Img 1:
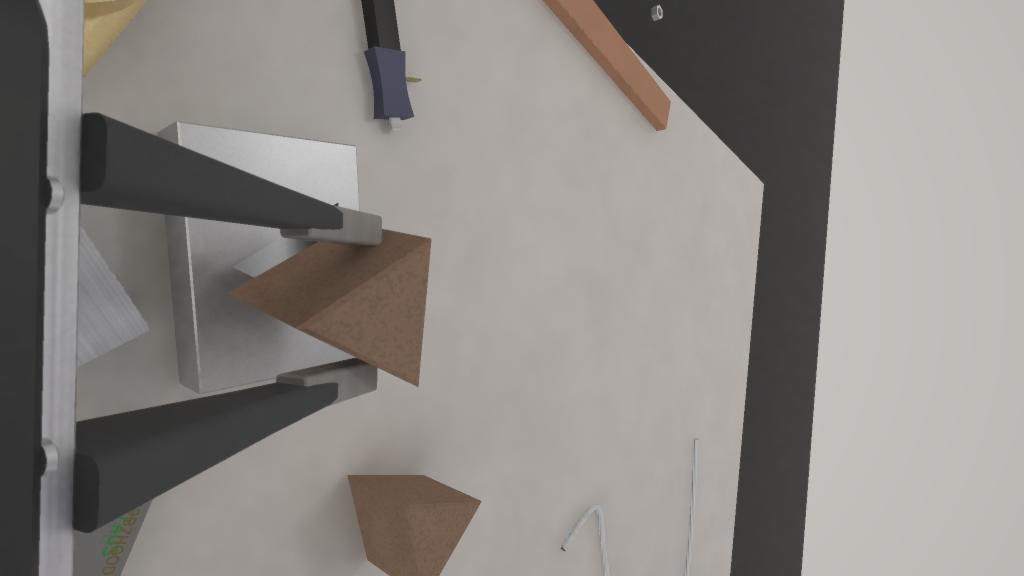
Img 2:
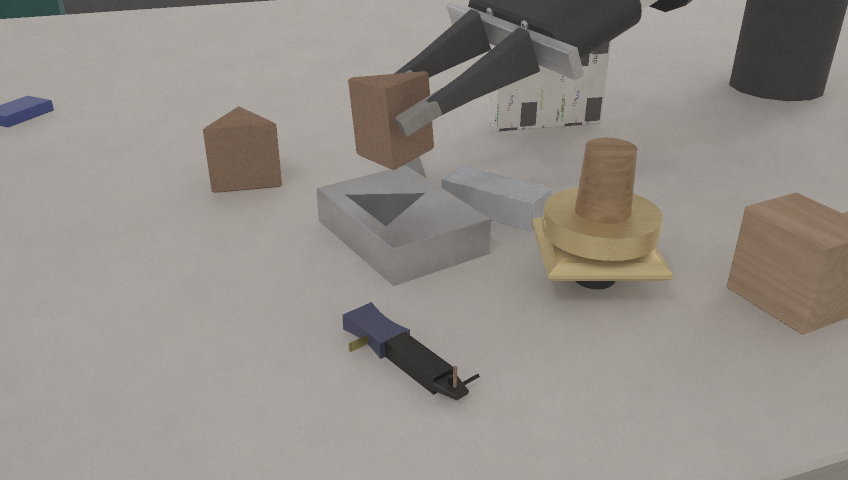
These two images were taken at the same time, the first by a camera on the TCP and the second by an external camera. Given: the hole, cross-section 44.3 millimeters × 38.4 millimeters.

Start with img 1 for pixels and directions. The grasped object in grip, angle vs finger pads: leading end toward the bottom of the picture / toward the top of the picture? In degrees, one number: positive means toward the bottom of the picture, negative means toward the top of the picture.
-9
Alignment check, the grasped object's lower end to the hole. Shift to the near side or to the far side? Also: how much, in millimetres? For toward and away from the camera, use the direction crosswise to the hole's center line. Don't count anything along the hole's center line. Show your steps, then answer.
Img 1: leading end at (310, 288), hole at (309, 263)
Img 2: leading end at (394, 158), hole at (385, 204)
Let g be the gap along the axis, d the offset away from img 1's camera, and s the offset downward in img 1
s ≈ 8.4 mm
In img 1 it looks 0.2 mm out along the axis: 0.44 g + 0.89 d - 0.04 s = 0.2
In img 2 it looks 24.3 mm out along the axis: 0.9 g - 0.18 d + 0.4 s = 24.3
Solving: g = 21.3 mm, d = -9.9 mm
=> far side, 9.9 mm
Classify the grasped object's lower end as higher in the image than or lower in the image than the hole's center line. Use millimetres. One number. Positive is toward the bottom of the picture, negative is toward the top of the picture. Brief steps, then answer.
Leading end at (310, 288), hole at (309, 263)
Gap along the axis ≈ 21.3 mm
Pushed straight in, it lands at (280, 286)
Its miss has a component of 24.0 px toward the bottom of the picture
Scale that way ≈ 2.85 px/mm
Offset = 24.0 / 2.85 = 8.4 mm
=> 8.4
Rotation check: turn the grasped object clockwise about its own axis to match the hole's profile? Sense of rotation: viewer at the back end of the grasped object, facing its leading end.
no
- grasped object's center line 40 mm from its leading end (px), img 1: (383, 317)
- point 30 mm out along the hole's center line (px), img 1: (354, 263)
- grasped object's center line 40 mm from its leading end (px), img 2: (387, 83)
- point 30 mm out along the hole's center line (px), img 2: (384, 151)
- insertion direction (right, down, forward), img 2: [0.00, 0.87, 0.49]
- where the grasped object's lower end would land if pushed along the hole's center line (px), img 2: (395, 194)
